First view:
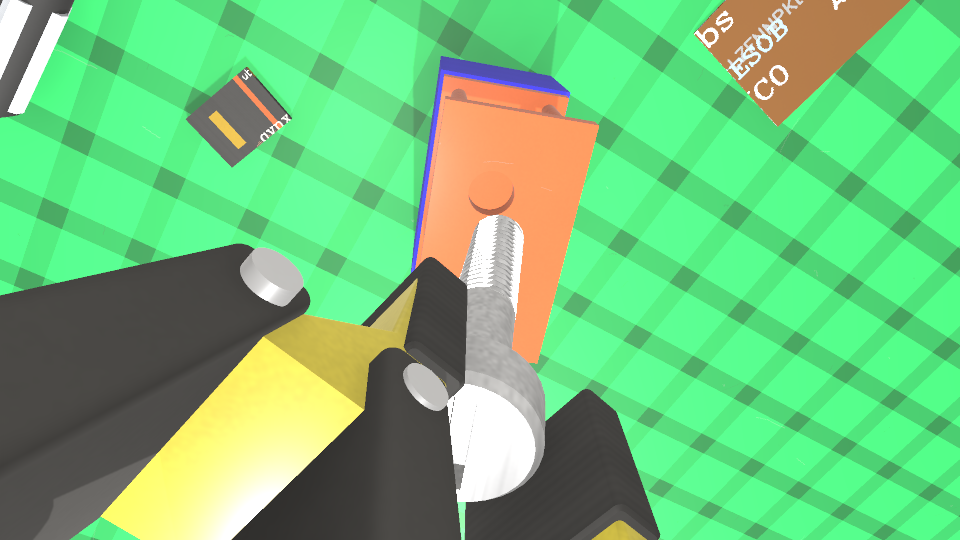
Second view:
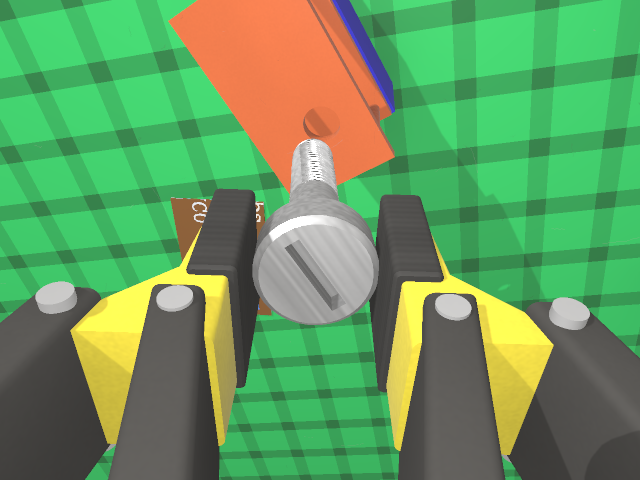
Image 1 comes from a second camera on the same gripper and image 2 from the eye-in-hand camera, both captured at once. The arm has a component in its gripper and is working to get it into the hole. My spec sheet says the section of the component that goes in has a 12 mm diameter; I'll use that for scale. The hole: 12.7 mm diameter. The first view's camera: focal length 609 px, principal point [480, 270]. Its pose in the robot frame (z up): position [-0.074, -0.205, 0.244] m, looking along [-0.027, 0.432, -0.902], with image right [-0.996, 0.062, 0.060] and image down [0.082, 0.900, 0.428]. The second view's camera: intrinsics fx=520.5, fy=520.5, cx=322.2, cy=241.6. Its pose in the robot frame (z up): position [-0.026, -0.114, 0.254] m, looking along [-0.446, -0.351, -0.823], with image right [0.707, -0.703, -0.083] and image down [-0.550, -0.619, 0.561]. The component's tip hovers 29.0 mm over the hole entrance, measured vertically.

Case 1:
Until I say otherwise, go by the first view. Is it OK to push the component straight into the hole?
Not yet. Swing the component's rear end 10° to the right, pivoting on its leading end. Shift the component 1 mm to the right and 1 mm toward the viewer. Then slide it straight in.
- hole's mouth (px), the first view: [491, 193]
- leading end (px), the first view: [498, 237]
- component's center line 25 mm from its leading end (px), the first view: [488, 289]
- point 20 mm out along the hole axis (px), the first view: [497, 219]
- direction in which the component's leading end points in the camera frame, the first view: [0.11, -0.45, 0.89]
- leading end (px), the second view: [312, 157]
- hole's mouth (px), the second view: [321, 124]
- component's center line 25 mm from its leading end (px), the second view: [313, 188]
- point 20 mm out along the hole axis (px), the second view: [316, 148]
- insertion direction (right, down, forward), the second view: [0.08, -0.56, 0.82]
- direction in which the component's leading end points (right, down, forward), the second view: [-0.03, -0.45, 0.89]
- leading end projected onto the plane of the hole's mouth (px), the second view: [321, 121]
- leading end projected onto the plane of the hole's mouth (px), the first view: [488, 197]

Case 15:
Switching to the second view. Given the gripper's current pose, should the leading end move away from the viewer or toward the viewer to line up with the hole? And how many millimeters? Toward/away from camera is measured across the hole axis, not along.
1 mm away

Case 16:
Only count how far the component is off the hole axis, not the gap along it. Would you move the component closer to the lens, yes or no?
No
